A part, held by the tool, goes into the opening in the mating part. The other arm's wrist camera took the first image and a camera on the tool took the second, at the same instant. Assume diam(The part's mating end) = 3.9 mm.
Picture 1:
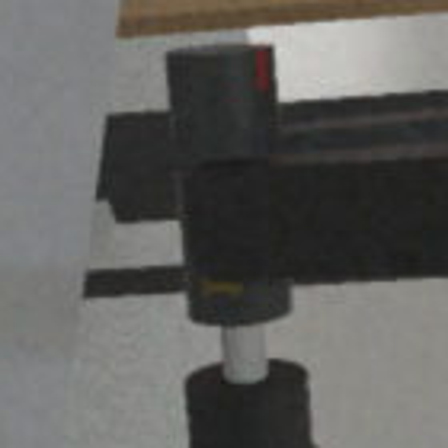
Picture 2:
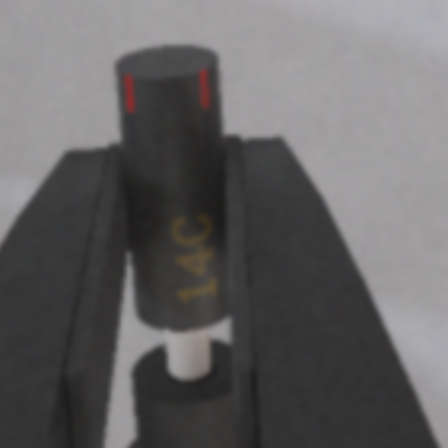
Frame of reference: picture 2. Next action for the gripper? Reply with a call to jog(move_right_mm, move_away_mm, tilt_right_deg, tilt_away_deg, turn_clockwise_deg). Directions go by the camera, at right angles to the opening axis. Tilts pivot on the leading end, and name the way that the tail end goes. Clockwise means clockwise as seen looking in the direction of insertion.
jog(0.1, 0.0, 0, 0, 0)
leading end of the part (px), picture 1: (246, 376)
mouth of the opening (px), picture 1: (245, 377)
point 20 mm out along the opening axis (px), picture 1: (228, 157)
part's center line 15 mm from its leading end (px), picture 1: (232, 213)
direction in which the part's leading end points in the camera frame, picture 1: [0.07, 0.96, 0.26]
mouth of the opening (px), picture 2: (191, 369)
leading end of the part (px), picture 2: (190, 368)
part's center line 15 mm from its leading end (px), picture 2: (178, 212)
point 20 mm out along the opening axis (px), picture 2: (175, 161)
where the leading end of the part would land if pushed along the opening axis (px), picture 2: (190, 369)
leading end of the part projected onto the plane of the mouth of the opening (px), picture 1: (246, 377)
